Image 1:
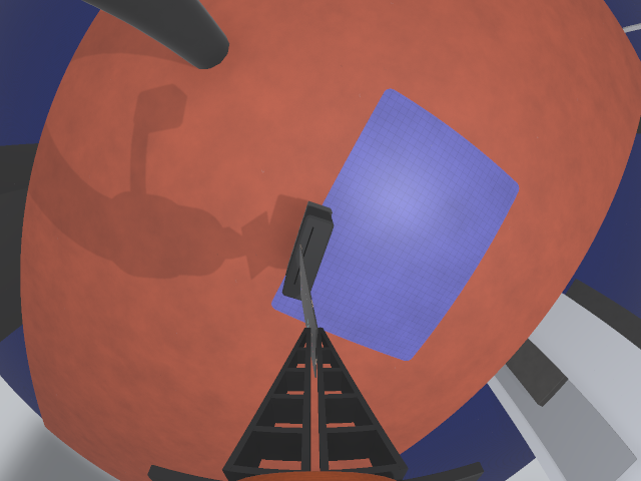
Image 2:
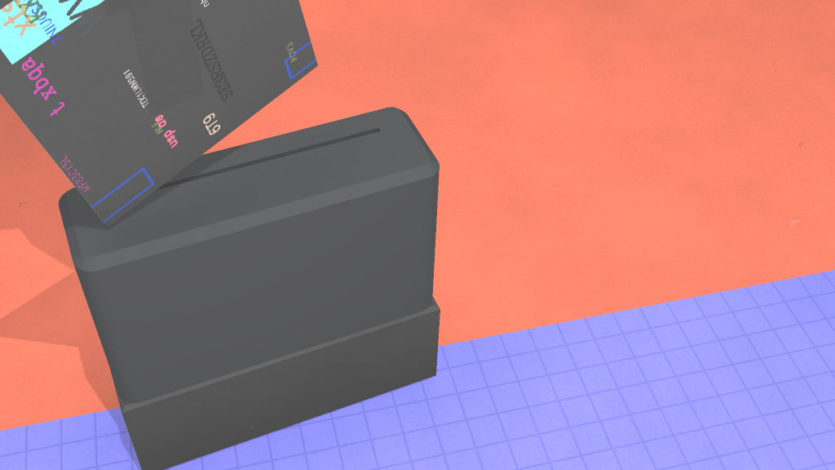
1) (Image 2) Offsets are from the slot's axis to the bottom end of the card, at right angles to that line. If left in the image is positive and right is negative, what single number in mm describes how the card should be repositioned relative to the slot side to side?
-8.7 mm
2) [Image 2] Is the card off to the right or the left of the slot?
It's off to the left.
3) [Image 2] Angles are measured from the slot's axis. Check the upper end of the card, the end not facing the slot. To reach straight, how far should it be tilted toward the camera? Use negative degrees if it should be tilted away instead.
-15°
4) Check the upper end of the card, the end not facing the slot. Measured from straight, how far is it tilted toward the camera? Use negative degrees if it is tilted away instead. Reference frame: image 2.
15°
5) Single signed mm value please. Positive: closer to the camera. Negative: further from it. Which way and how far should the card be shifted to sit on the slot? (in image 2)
-2.4
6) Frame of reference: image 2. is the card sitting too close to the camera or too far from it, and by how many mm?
too close to the camera, 2.4 mm
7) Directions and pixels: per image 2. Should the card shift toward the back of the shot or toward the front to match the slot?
Toward the back
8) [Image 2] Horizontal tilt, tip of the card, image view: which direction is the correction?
Left
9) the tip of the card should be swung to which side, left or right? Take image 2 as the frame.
left
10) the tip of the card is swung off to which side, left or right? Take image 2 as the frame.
right
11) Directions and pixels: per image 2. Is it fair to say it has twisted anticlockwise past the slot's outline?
Yes
